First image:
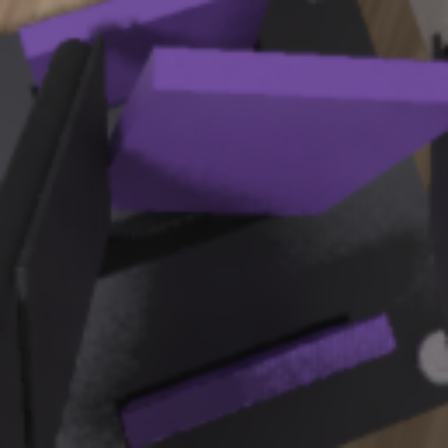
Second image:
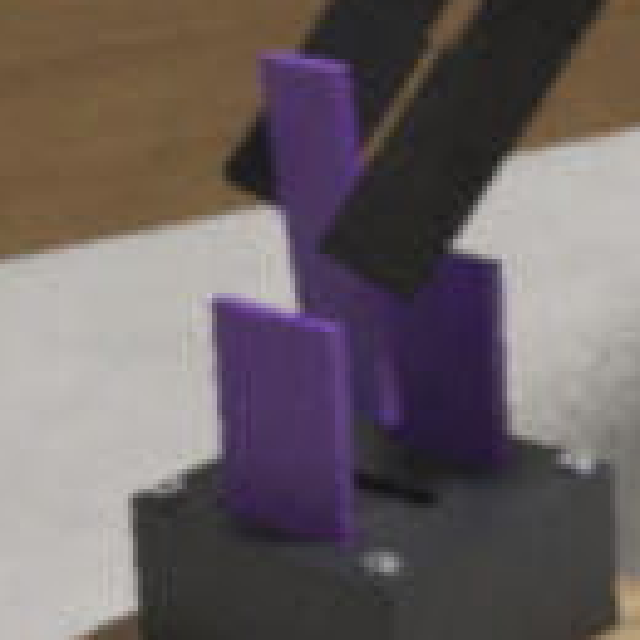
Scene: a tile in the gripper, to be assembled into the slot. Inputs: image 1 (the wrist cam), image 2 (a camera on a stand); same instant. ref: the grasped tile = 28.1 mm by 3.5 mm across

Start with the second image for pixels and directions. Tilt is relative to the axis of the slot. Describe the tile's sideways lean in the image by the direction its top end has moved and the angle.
Left, 6°

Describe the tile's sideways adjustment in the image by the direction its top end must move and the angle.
Right, 6°

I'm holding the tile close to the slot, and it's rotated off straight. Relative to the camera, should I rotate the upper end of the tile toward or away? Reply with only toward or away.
toward

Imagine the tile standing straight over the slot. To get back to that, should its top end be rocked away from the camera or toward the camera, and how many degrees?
Toward the camera, 5 degrees.

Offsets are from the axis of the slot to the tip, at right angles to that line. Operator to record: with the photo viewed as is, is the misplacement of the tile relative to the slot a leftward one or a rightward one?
Leftward

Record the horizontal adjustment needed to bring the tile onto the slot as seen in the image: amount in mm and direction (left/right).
1.6 mm right
